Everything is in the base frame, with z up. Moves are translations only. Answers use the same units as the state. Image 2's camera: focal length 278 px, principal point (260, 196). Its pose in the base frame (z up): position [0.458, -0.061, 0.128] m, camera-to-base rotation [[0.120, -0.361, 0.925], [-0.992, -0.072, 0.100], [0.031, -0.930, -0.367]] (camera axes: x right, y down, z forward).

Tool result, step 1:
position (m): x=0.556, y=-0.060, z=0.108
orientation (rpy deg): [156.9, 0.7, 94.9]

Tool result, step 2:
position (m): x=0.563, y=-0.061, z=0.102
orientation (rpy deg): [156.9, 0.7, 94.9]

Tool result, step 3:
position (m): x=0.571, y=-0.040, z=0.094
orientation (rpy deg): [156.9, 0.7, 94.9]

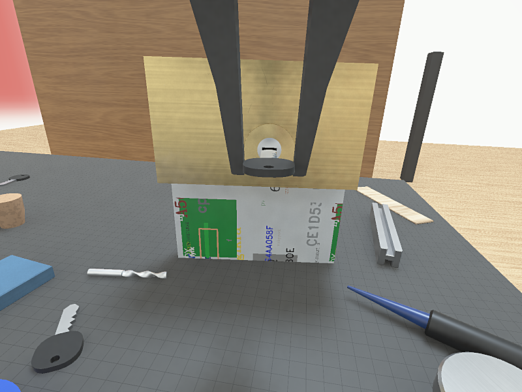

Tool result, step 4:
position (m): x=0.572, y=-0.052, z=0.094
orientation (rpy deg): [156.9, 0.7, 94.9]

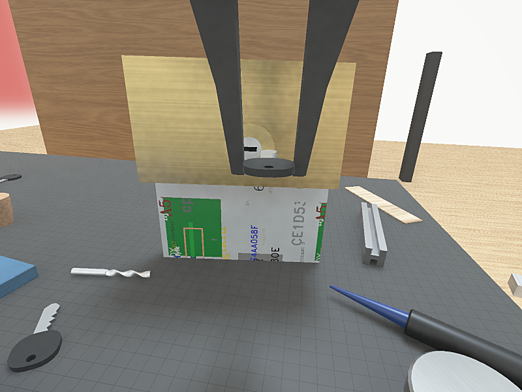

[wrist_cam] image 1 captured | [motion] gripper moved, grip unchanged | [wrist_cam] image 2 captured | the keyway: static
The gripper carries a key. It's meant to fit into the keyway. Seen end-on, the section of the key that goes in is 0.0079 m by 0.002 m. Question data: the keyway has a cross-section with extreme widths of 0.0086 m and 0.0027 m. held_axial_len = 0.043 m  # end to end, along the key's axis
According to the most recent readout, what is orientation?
[156.9, 0.7, 94.9]
